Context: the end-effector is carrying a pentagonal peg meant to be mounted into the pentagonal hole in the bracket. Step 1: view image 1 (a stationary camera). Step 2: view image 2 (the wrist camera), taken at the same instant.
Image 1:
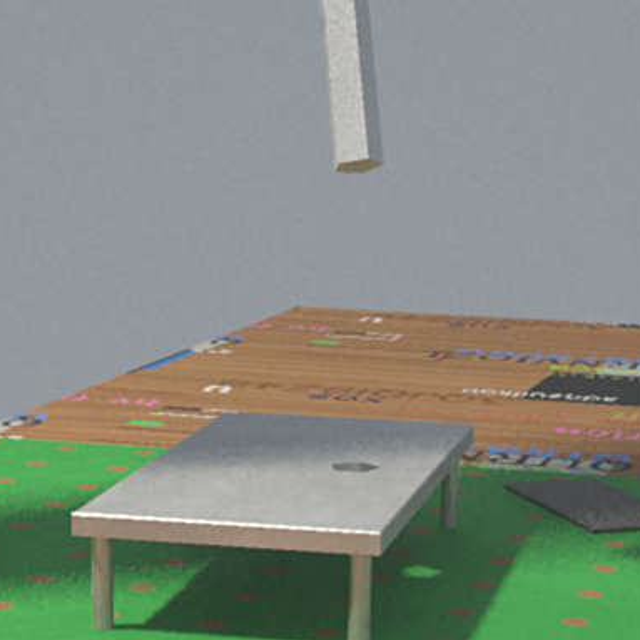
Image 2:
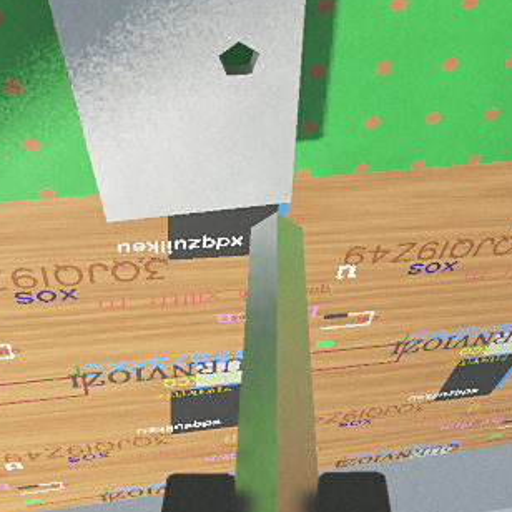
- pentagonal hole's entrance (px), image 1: (354, 467)
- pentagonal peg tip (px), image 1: (357, 166)
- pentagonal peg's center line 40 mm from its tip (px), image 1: (343, 9)
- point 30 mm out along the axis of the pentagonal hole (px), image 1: (356, 350)
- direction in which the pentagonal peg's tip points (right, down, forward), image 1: [0.09, 0.99, -0.07]
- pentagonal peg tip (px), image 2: (276, 235)
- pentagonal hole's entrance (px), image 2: (239, 60)
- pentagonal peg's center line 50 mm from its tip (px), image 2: (276, 386)
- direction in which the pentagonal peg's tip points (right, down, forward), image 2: [-0.02, -0.54, 0.84]
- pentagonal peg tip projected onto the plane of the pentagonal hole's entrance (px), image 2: (234, 50)
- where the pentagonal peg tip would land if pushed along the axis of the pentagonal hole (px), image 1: (352, 464)
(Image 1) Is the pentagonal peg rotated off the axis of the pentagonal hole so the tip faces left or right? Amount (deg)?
right, 6°
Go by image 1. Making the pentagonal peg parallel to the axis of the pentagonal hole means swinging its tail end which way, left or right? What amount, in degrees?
right, 6°
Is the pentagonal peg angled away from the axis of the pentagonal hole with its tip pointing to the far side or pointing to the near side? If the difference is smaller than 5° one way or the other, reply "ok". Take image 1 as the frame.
near side
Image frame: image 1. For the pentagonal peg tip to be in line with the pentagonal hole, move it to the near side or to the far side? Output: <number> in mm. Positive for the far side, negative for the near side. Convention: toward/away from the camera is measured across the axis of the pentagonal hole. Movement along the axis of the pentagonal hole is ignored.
-4
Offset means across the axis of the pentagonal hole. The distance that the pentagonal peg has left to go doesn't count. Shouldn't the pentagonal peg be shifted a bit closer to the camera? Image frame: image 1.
Yes
